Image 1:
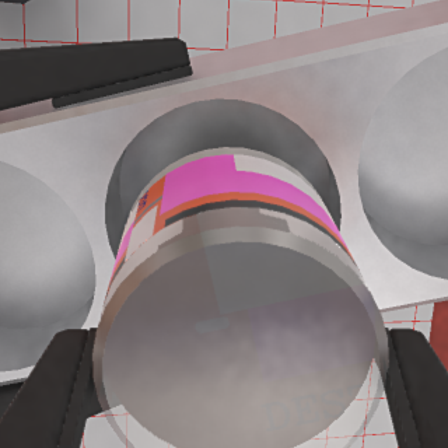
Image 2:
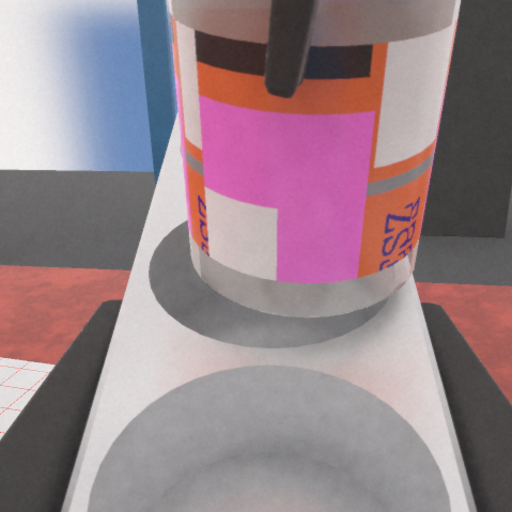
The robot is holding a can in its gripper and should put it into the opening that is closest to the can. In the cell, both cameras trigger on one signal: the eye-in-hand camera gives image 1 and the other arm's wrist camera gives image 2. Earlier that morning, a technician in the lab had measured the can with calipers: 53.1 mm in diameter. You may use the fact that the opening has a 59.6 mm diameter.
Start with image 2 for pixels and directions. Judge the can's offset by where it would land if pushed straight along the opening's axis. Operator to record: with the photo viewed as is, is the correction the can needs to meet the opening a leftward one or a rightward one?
Leftward

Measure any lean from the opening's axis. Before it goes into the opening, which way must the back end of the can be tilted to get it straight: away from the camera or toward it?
The back end must be tilted 3° toward the camera.

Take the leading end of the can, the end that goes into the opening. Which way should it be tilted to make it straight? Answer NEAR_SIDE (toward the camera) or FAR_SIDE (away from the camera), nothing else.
FAR_SIDE
